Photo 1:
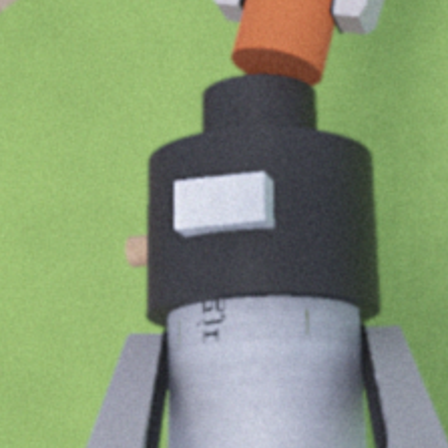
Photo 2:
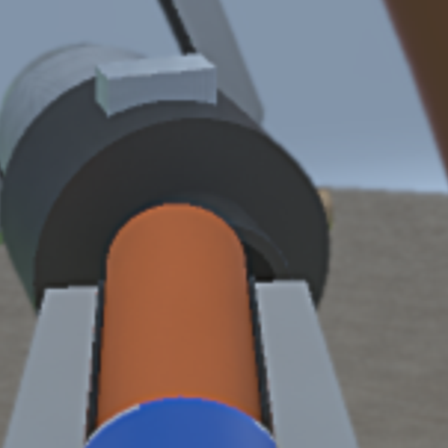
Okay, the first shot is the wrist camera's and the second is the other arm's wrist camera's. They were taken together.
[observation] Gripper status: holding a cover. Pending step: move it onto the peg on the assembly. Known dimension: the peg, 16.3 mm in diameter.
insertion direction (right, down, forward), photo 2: [0.04, 0.29, -0.96]
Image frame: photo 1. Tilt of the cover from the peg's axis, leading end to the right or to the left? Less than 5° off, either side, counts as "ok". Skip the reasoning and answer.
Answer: left
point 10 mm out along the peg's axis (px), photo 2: [175, 232]
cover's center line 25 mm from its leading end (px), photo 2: [162, 234]
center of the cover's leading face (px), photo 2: [213, 302]
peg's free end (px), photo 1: [276, 68]
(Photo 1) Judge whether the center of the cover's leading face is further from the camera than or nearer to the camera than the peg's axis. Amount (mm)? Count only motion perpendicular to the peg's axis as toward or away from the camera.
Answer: 7.3 mm further
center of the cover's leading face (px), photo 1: [259, 94]
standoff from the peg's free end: 2.8 mm
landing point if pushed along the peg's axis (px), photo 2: [213, 313]
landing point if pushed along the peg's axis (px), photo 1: [262, 80]
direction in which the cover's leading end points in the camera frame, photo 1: [-0.04, -0.94, 0.33]
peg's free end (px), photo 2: [176, 267]
